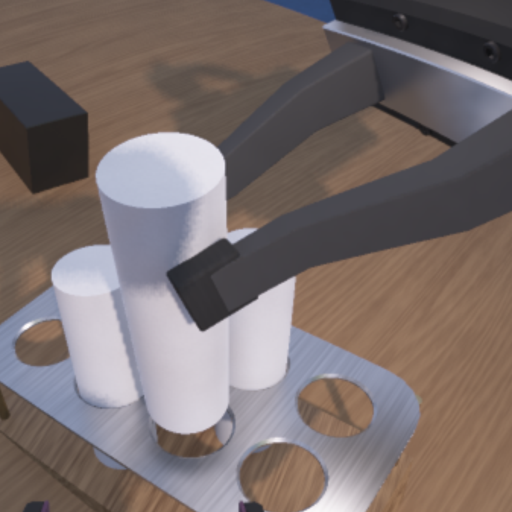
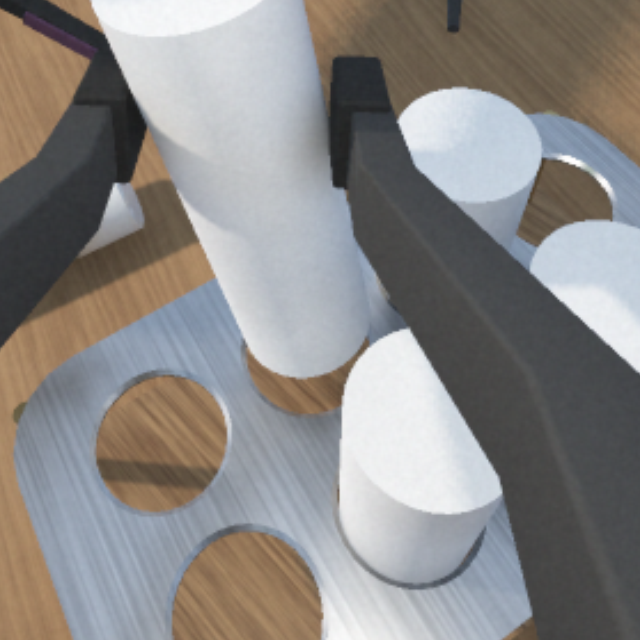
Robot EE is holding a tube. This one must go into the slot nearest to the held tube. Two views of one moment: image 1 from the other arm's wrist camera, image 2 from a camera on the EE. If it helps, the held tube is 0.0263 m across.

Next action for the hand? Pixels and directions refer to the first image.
Tilt the tube's back end 9 deg away from the viewer, pivoting on its leading end. Shift the tube 1.0 mm to the right. Then guide it straight in.
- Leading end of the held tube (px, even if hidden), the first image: [187, 398]
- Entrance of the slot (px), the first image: [191, 423]
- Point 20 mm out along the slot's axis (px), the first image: [189, 382]
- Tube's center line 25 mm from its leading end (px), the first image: [182, 351]
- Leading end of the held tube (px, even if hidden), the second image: [306, 319]
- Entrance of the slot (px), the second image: [307, 349]
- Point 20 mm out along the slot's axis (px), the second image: [305, 308]
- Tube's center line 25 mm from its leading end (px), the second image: [283, 249]
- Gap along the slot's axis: 12.8 mm
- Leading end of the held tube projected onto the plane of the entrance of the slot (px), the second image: [308, 344]
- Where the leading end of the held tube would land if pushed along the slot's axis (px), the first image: [188, 424]
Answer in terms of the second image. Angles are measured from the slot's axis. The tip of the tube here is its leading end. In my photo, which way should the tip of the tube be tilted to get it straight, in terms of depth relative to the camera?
Away from the camera
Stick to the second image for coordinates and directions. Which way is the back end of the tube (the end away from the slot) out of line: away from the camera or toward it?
Away from the camera
